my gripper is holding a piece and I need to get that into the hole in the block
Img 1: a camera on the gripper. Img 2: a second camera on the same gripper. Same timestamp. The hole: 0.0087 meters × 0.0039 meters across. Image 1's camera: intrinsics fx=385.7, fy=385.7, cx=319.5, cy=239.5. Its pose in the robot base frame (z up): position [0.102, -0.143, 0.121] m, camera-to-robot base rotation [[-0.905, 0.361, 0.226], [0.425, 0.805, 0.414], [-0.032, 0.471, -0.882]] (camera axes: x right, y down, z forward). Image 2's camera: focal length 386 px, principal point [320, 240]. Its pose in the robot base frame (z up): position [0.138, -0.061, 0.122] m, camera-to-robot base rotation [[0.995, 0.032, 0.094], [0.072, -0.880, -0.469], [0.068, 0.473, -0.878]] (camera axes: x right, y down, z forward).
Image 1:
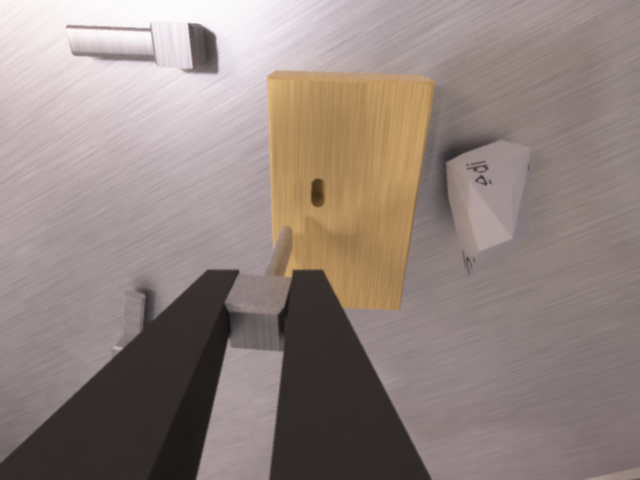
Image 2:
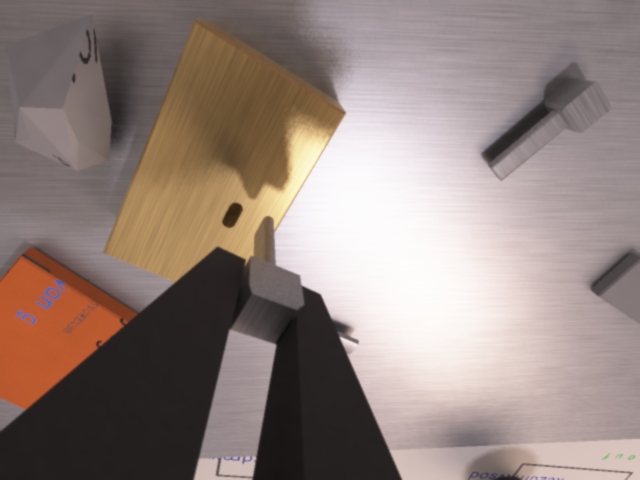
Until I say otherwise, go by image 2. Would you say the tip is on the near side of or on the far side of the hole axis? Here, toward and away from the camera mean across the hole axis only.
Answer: Near side
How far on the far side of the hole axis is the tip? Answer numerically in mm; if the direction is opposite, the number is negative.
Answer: -5
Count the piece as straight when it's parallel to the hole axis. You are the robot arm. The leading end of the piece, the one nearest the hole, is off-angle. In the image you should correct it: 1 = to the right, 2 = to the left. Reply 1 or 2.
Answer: 1
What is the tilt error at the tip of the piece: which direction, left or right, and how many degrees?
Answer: Left, 3°
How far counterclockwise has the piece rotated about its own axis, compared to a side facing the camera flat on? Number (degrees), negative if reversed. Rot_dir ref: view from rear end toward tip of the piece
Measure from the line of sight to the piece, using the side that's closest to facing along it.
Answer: -26
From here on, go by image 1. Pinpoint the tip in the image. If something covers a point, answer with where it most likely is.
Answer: [287, 238]
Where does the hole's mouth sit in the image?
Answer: [318, 193]
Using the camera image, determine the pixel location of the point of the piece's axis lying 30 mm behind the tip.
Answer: [261, 313]
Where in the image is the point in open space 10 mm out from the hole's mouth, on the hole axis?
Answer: [316, 207]
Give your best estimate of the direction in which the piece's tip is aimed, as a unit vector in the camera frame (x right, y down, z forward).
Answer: [0.09, -0.48, 0.87]
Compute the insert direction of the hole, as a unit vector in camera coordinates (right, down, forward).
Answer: [0.03, -0.47, 0.88]
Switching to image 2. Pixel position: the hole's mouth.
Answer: [232, 215]
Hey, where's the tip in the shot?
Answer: [263, 228]
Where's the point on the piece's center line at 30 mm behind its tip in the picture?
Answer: [263, 301]
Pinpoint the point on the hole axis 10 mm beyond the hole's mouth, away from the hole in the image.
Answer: [227, 231]
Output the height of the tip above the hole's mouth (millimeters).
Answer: 14 mm
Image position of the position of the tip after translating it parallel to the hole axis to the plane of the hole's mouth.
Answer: [266, 206]
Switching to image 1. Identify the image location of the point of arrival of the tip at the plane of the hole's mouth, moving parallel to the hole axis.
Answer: [292, 215]
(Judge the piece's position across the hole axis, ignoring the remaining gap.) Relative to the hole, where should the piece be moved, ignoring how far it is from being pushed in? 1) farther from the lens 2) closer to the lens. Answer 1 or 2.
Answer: 2
